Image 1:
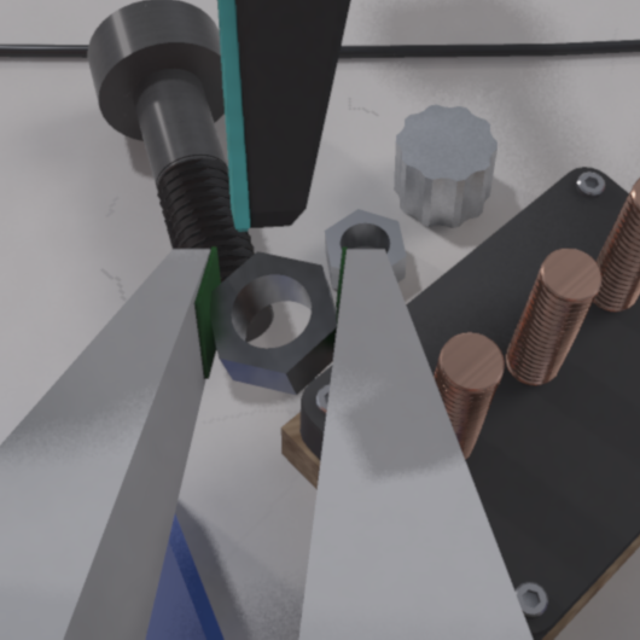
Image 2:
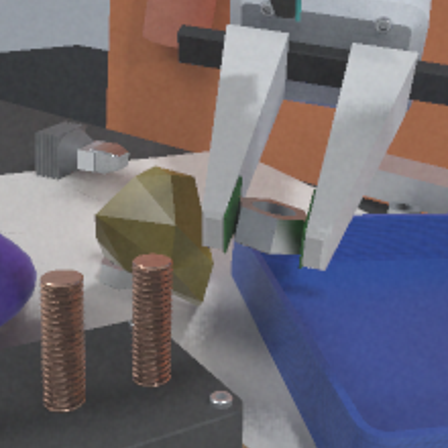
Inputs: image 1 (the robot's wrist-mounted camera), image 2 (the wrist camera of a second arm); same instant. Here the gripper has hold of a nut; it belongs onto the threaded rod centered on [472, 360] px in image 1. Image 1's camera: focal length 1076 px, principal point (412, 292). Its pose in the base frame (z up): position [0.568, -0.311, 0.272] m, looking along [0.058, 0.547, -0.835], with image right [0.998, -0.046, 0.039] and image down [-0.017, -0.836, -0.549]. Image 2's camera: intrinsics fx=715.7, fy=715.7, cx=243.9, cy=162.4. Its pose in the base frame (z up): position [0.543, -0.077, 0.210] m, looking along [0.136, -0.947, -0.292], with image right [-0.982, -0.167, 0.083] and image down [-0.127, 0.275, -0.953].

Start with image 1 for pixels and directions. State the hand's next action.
Swing the nut's rear end 9 degrees right and 6 degrees away from the camera, pivoting on its leading end. Shift the nut 0.027 m right and 0.005 m away from the camera. Then push it straight on.
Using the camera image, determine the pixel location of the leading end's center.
(283, 335)
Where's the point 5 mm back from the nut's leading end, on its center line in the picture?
(276, 321)
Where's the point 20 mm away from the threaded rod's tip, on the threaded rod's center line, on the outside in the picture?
(495, 294)
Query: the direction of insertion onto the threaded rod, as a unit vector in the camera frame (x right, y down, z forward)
[-0.10, 0.49, 0.86]
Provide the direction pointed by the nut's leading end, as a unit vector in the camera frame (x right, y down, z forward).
[0.07, 0.43, 0.90]
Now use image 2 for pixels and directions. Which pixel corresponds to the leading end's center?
(265, 242)
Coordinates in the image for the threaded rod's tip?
(152, 260)
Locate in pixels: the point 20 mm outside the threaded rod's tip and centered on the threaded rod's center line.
(152, 181)
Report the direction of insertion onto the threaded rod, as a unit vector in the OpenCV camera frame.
[-0.03, 0.98, 0.22]
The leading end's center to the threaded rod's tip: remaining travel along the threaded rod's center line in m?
0.007 m
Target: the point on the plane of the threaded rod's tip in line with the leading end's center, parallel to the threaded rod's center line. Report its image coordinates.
(264, 270)
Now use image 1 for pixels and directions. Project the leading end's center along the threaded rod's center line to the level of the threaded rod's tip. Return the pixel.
(283, 358)
